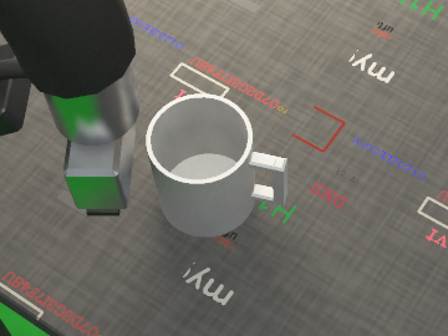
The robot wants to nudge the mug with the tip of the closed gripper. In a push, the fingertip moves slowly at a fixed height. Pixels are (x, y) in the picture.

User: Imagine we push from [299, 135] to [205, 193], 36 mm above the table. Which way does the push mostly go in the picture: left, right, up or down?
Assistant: left

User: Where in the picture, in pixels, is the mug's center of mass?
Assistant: [211, 172]

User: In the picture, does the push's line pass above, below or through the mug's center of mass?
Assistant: Below it

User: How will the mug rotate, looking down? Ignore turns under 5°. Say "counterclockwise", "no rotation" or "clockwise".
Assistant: clockwise
